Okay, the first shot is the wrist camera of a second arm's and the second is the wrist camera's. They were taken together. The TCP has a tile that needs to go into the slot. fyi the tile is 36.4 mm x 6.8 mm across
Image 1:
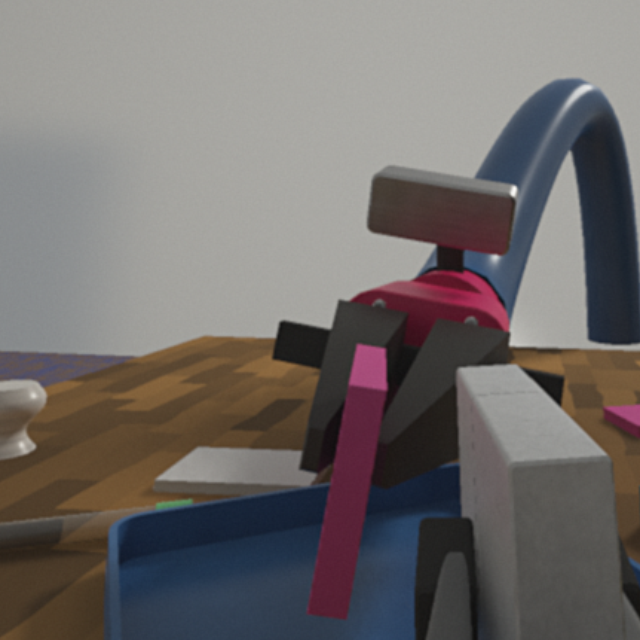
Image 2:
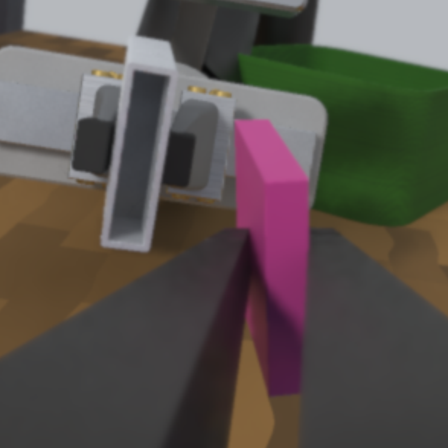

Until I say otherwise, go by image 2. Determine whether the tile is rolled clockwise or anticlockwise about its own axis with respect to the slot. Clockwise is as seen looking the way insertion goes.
anticlockwise

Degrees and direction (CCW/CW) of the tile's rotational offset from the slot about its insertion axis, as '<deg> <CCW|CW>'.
12 CCW

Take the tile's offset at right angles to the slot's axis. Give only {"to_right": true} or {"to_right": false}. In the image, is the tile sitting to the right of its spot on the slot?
{"to_right": true}

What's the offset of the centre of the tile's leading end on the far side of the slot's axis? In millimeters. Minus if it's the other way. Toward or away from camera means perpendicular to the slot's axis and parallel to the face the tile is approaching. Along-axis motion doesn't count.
11.4

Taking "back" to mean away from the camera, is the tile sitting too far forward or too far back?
too far back
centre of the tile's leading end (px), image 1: x=347, y=499
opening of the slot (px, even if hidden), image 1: x=494, y=501
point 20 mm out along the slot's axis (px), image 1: x=476, y=458
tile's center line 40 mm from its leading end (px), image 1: x=356, y=431
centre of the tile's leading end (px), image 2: x=253, y=207
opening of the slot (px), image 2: x=138, y=160
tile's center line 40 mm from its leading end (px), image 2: x=284, y=283
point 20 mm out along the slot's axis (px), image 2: x=139, y=187
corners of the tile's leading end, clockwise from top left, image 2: x=234, y=120, x=268, y=118, x=271, y=289, x=238, y=292
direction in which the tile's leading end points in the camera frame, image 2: [-0.21, -0.28, 0.94]
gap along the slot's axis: 13.3 mm
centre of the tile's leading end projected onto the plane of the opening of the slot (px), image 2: x=245, y=189
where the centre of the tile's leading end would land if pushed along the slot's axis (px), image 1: x=343, y=533

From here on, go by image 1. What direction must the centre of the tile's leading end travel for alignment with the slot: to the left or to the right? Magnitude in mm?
right, 23.5 mm

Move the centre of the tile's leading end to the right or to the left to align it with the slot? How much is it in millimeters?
right, 23.5 mm
